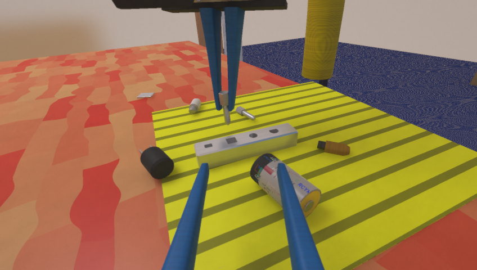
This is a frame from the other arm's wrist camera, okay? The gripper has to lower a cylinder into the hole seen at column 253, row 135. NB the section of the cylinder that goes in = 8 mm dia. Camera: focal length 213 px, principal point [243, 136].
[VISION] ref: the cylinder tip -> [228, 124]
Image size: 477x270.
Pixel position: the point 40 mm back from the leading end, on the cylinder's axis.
[224, 96]
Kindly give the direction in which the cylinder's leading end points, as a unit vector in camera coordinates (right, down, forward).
[0.08, 0.85, 0.53]
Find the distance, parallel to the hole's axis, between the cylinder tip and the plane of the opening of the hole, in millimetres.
3.4 mm
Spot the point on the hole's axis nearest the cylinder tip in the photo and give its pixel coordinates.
[253, 133]
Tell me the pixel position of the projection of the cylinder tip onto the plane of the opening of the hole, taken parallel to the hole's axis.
[228, 126]
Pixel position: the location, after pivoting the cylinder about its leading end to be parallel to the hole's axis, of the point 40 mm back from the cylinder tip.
[225, 96]
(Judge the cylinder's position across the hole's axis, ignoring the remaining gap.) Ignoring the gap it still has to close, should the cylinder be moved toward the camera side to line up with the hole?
Yes
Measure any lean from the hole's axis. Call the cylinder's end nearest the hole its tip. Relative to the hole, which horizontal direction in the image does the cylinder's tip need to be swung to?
Left
